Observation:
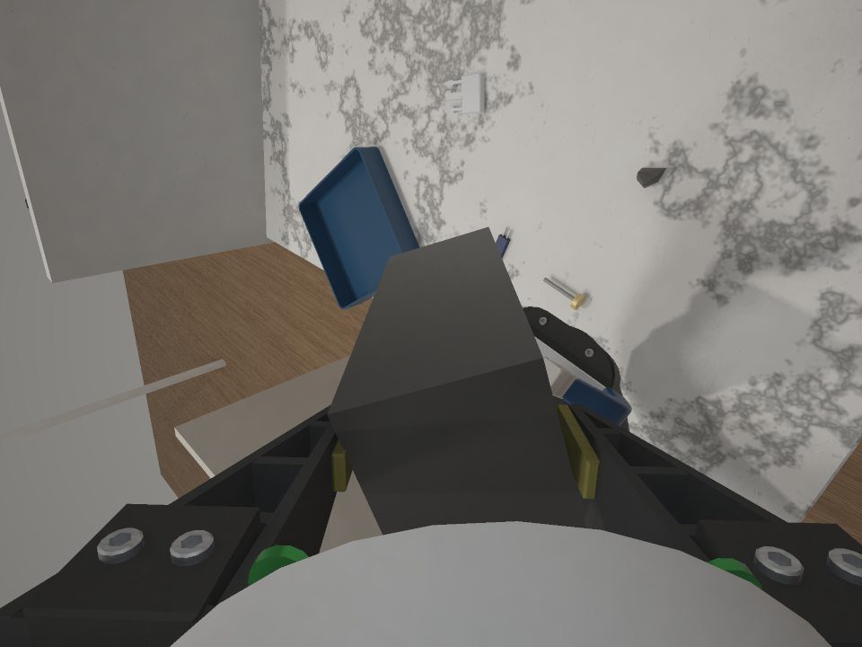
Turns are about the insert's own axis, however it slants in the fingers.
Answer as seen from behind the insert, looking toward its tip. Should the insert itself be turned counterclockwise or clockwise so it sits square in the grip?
clockwise

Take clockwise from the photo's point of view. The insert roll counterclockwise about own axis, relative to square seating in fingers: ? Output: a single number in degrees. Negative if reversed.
18
